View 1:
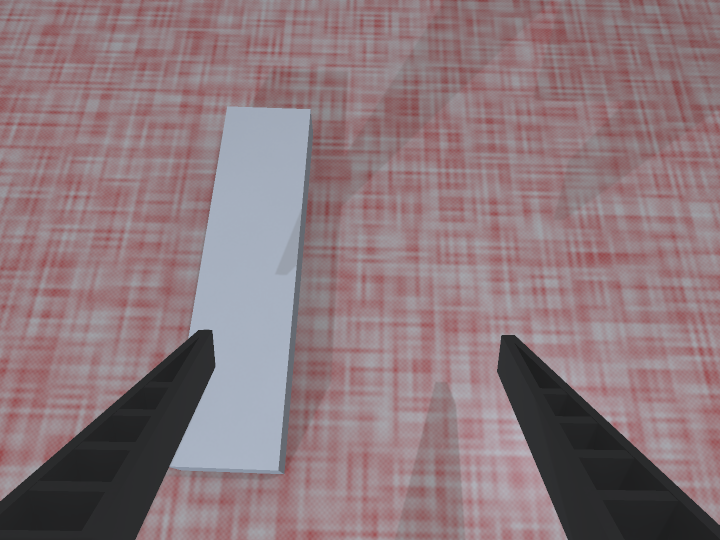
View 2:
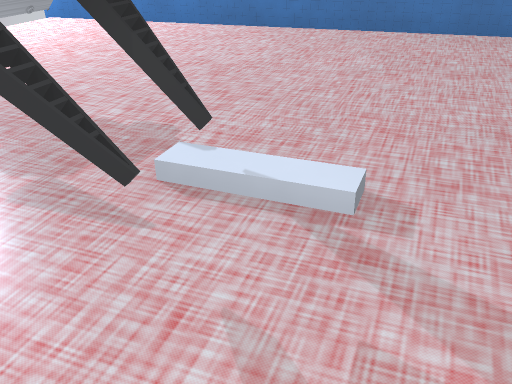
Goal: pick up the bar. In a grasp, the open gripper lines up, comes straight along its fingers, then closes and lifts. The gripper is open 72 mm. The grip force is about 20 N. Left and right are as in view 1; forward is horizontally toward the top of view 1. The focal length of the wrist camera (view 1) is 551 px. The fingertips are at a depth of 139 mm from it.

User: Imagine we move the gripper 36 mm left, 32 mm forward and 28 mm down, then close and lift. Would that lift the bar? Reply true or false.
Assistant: true

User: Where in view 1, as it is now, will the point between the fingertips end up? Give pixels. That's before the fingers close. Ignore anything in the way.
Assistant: [243, 278]
